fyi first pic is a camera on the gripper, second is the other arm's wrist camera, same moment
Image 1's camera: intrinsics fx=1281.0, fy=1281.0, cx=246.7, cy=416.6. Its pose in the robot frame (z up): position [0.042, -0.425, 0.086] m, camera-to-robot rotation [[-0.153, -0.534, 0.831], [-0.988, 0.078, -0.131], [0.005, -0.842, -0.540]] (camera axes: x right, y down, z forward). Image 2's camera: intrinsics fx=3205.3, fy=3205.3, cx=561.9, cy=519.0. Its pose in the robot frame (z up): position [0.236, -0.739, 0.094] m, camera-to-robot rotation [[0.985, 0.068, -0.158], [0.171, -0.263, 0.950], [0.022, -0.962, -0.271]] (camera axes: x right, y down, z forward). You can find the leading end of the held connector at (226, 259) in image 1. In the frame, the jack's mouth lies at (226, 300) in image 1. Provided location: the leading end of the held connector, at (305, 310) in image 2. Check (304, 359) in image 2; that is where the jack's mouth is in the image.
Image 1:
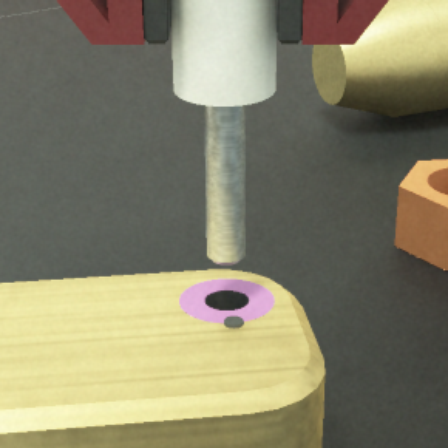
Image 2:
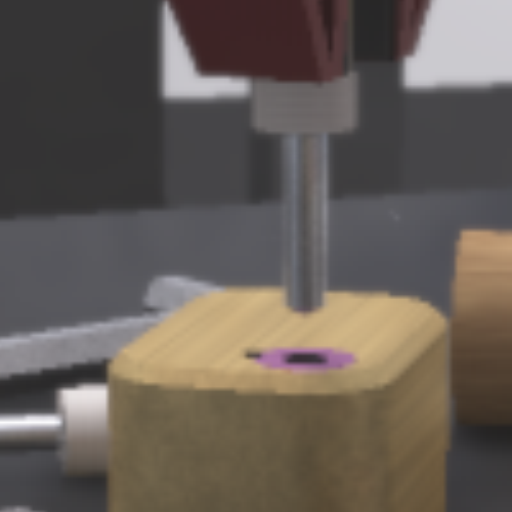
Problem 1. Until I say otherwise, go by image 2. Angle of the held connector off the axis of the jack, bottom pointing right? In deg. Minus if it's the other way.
0.4

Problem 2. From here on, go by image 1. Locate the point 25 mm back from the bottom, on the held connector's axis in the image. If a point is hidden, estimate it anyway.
(223, 14)

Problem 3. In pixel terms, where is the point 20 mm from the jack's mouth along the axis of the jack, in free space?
(226, 116)

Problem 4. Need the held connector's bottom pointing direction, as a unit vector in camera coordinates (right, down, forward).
[0.00, 0.84, 0.55]

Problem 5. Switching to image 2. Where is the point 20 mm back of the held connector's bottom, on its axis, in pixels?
(303, 105)

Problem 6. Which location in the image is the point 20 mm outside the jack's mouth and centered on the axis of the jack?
(305, 156)

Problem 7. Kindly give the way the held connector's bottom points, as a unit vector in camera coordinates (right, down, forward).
[-0.01, 0.96, 0.26]

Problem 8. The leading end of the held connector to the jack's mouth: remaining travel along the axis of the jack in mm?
4.8 mm

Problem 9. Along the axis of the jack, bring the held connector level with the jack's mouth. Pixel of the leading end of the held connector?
(304, 359)

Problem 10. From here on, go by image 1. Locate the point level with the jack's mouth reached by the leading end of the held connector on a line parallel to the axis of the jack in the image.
(226, 300)
